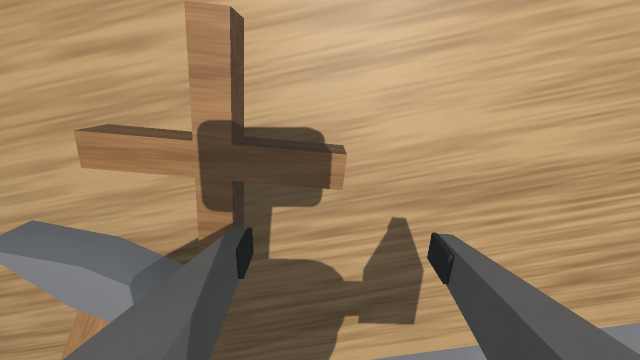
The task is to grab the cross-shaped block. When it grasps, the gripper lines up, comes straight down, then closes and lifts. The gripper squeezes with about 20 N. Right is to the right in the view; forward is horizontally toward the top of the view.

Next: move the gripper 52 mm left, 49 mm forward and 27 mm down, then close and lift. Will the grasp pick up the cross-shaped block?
Yes

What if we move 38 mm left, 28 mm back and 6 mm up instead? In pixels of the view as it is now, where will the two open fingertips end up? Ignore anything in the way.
(159, 309) and (330, 313)

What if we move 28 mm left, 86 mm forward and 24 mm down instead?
(172, 1) and (357, 7)
